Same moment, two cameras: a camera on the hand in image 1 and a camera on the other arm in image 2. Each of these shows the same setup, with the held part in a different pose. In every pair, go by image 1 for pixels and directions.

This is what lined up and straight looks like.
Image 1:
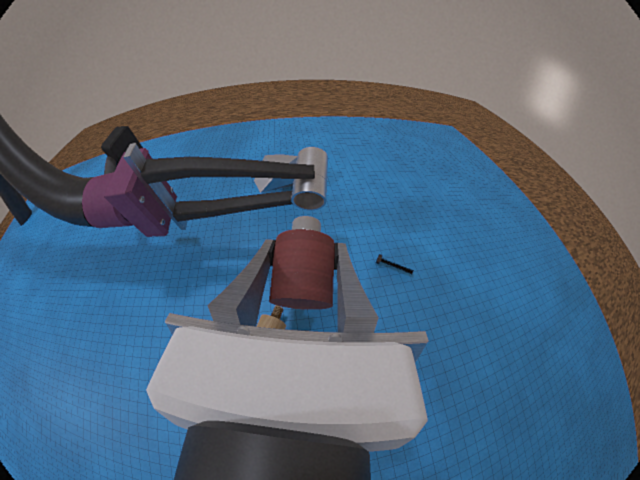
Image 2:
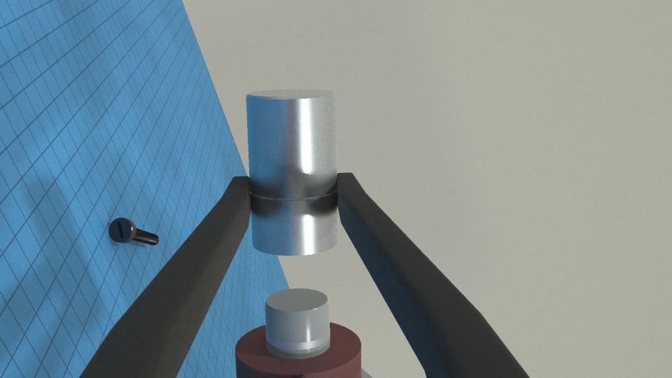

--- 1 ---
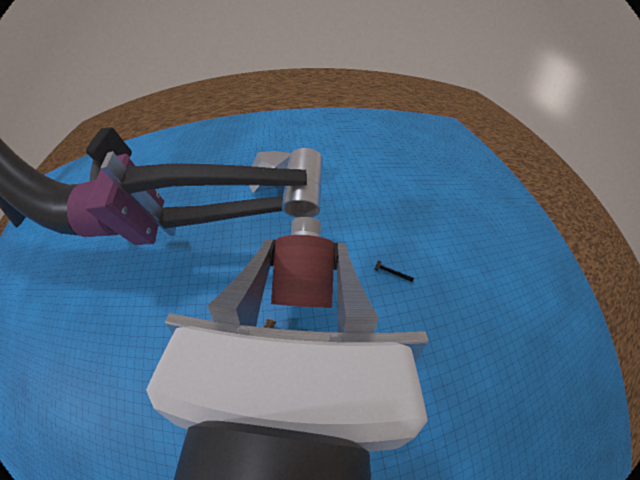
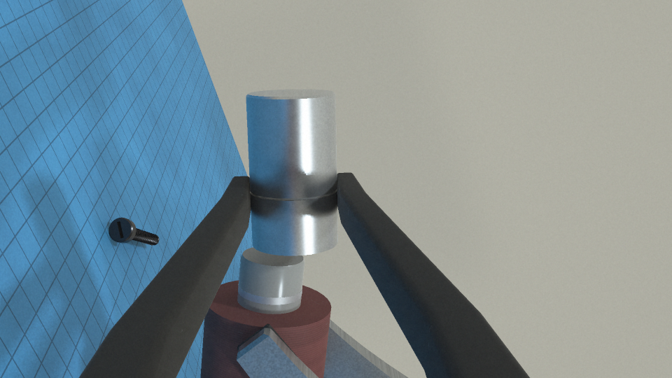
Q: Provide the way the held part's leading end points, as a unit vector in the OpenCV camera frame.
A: [0.05, -0.96, 0.26]

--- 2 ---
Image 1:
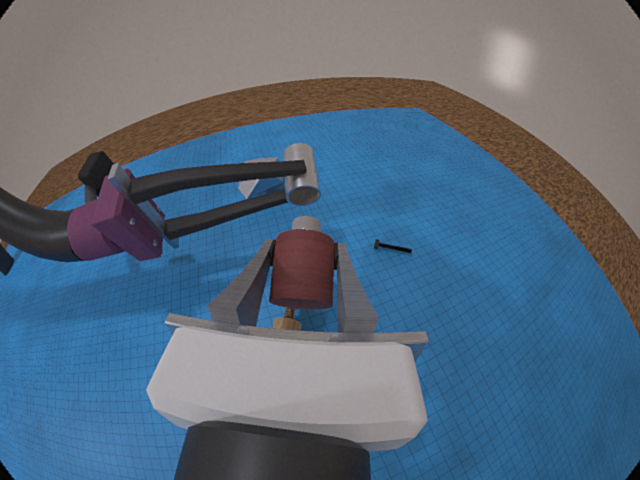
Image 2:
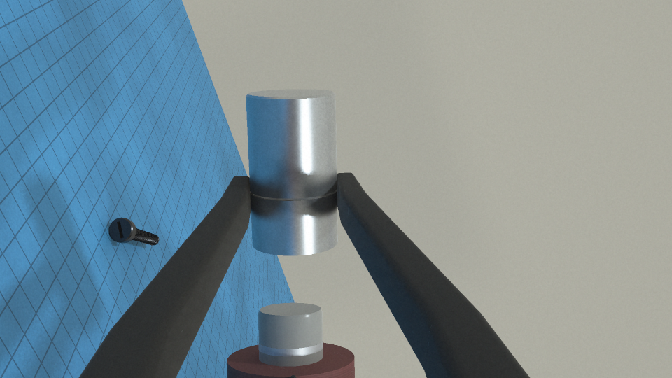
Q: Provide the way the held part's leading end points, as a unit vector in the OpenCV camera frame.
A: [0.05, -0.91, 0.42]

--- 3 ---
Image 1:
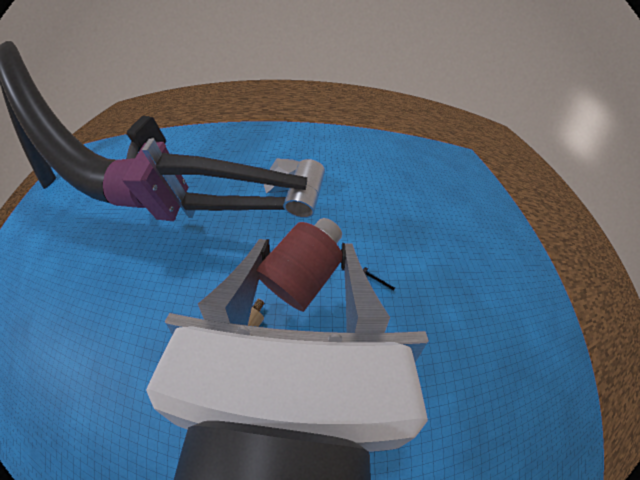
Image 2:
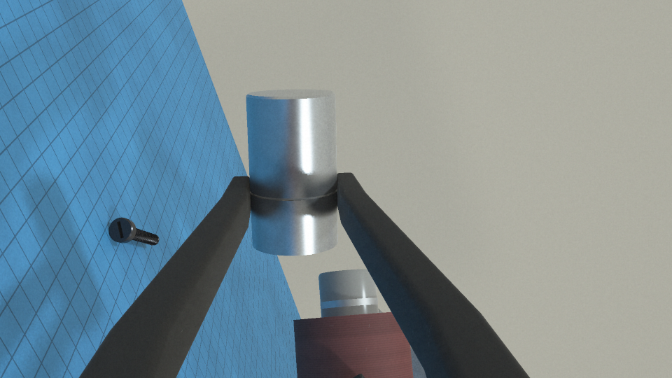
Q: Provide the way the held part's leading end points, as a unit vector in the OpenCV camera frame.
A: [0.58, -0.71, 0.41]
